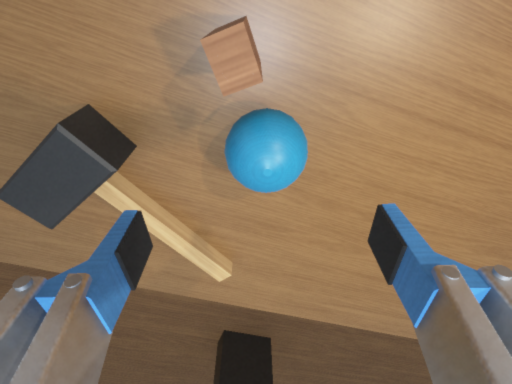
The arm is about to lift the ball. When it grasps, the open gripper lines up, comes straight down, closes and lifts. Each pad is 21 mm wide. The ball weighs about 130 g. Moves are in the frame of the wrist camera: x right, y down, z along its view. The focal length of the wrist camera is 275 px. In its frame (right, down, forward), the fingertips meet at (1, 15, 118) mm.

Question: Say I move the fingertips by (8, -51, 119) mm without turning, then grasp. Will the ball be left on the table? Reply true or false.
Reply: false

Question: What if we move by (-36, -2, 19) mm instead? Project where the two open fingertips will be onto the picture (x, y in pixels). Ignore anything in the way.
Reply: (90, 220) and (282, 215)

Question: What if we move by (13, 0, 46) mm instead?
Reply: (200, 218) and (361, 214)

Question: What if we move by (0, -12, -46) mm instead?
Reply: (79, 205) and (446, 196)

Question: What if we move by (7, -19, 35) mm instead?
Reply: (185, 186) and (358, 181)

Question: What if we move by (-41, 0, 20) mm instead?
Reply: (83, 223) and (273, 218)

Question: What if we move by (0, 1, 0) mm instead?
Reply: (148, 230) and (371, 224)

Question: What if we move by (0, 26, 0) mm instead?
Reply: (147, 289) and (371, 284)
